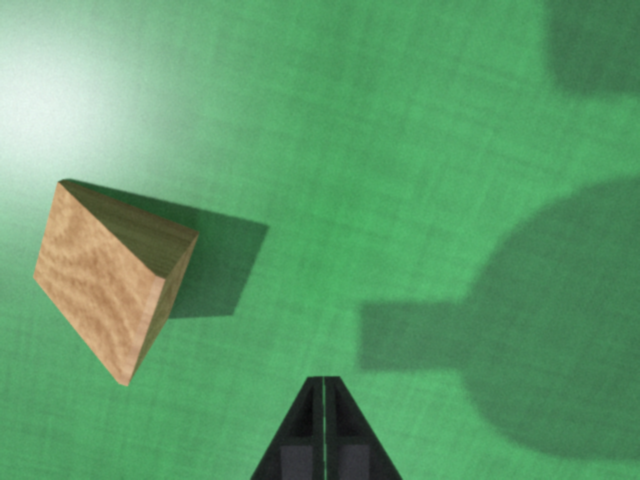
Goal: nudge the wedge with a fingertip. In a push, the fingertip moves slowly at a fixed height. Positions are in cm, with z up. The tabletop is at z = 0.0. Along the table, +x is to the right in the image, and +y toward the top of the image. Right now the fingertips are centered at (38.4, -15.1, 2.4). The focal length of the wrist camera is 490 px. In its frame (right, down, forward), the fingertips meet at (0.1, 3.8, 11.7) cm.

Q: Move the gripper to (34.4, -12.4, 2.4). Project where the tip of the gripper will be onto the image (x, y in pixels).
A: (143, 298)

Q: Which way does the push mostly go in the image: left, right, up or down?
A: left

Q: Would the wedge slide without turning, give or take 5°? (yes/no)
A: no
